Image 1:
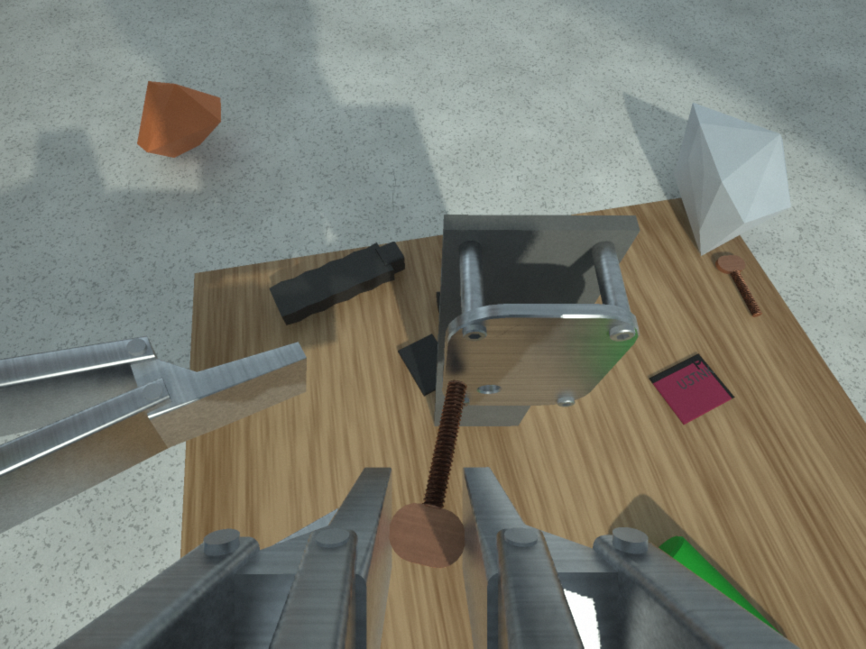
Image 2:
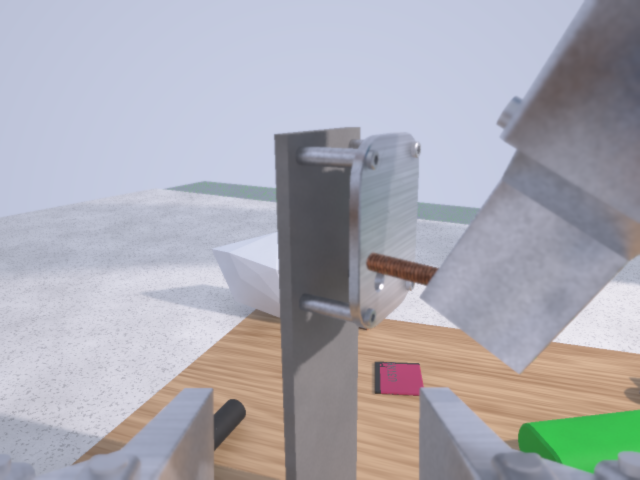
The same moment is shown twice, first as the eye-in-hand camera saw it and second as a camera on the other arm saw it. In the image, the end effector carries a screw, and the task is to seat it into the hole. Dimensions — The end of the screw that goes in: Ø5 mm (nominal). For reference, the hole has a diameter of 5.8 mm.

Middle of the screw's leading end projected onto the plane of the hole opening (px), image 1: (457, 377)
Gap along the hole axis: 2 mm
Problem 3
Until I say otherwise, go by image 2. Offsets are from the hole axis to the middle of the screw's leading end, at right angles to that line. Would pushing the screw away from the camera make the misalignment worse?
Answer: No
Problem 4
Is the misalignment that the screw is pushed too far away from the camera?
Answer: No
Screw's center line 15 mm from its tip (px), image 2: (422, 274)
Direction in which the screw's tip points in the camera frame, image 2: [-0.73, -0.17, 0.67]
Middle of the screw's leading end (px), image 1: (457, 383)
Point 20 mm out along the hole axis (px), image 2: (450, 293)
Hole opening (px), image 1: (489, 389)
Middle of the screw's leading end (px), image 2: (371, 261)
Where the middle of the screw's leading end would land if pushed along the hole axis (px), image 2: (365, 260)
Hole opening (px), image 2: (379, 280)
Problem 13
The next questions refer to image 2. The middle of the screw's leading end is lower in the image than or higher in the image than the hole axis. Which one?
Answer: Higher
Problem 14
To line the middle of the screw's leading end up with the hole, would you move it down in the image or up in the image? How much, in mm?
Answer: Down, 5 mm
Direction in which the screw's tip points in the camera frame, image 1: [0.21, -0.85, 0.48]
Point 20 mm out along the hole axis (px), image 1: (494, 466)
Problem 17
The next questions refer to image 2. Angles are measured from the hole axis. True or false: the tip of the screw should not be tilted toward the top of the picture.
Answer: True
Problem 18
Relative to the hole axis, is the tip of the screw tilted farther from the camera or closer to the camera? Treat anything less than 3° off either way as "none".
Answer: Farther
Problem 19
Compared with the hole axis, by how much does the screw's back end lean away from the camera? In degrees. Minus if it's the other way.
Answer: -12
